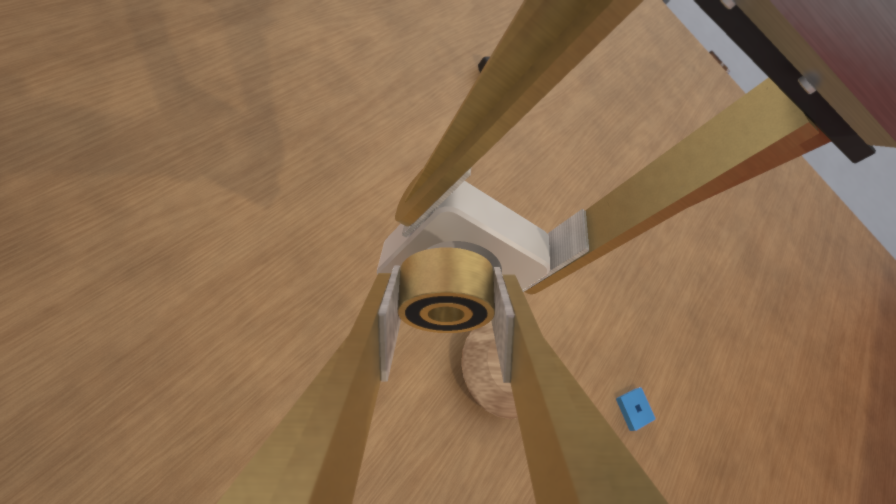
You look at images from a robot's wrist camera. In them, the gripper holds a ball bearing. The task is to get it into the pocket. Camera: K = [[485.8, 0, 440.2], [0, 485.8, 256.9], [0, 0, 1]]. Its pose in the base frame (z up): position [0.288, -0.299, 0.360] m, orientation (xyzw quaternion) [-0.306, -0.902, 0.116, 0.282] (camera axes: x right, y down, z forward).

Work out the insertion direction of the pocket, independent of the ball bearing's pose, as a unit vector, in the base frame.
[-0.82, -0.54, -0.20]
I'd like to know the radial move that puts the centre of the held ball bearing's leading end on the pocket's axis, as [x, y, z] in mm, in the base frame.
[-4.1, 10.6, -12.3]
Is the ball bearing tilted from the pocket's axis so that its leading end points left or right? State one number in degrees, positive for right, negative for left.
-6.1
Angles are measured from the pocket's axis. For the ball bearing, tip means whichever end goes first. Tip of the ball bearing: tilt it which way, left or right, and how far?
6.1° to the right
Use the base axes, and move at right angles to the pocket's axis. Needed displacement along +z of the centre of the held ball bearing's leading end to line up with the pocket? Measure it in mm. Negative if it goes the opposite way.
-12.3
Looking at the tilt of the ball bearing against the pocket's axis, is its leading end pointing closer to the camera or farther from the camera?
Closer
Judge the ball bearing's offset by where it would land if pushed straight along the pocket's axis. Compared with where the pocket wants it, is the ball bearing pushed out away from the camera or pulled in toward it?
Pulled in
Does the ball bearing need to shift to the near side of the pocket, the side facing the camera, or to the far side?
far
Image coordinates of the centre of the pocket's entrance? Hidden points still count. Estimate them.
(459, 270)
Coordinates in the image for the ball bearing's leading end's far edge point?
(443, 293)
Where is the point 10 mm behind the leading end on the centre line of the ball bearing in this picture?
(446, 296)
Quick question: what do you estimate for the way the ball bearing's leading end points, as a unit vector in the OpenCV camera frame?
[0.02, -0.85, 0.52]
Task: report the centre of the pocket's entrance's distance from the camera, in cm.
20.1 cm
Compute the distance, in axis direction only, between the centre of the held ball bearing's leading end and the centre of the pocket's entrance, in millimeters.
15.1
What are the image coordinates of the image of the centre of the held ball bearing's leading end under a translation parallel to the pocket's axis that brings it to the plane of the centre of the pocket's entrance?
(450, 242)
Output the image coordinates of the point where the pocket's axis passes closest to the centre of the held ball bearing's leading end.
(456, 299)
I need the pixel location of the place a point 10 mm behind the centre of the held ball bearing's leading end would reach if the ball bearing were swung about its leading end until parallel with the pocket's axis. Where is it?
(443, 294)
